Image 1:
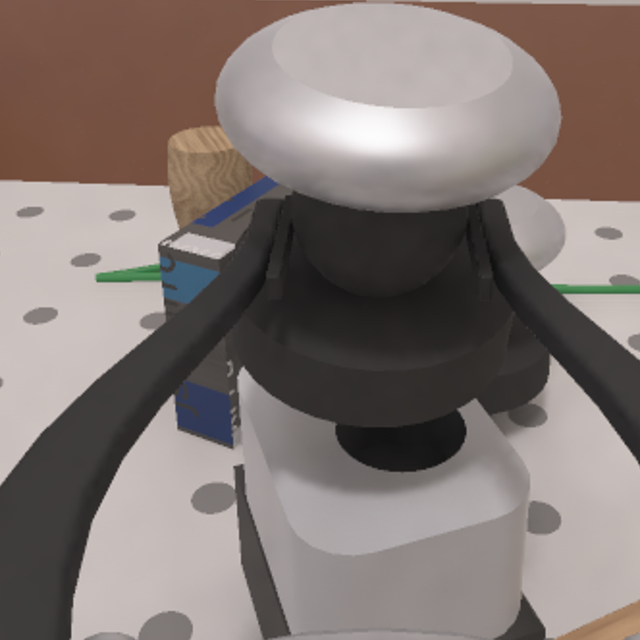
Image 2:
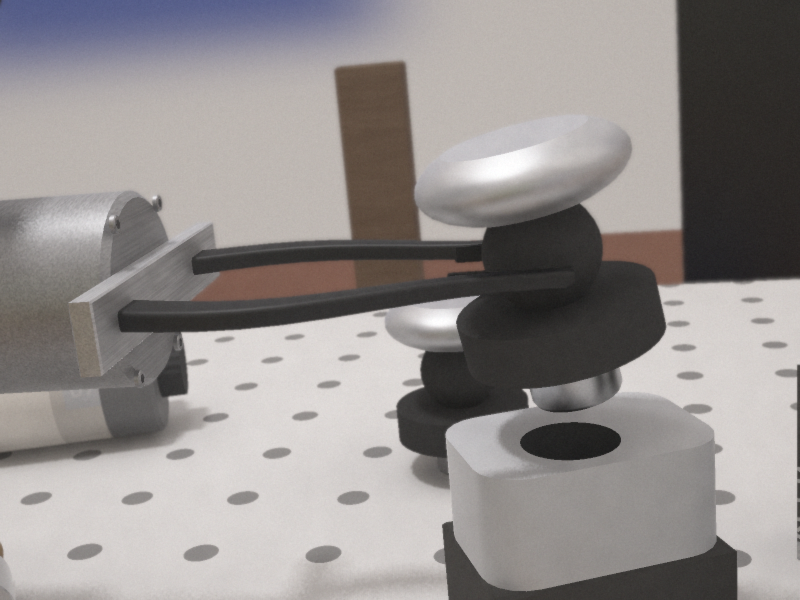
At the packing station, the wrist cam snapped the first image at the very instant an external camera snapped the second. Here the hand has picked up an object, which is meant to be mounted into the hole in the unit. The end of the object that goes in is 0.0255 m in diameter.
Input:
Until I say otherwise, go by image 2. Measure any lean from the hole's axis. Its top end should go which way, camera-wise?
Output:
Away from the camera.
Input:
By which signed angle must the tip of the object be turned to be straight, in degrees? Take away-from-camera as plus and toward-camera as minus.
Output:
-4°
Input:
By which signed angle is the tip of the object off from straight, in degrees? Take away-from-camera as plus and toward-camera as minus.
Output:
+4°
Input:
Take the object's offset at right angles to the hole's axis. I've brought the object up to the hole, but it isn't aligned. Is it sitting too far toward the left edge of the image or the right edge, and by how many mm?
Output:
The right edge, 2.8 mm
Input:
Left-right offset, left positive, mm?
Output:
-2.8 mm
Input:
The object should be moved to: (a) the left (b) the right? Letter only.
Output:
a
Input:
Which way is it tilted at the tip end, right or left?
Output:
right
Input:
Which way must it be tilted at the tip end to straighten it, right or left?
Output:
left
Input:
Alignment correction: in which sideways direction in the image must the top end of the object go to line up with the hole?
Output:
Right
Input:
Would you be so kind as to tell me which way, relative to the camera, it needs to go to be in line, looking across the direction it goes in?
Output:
Toward the camera
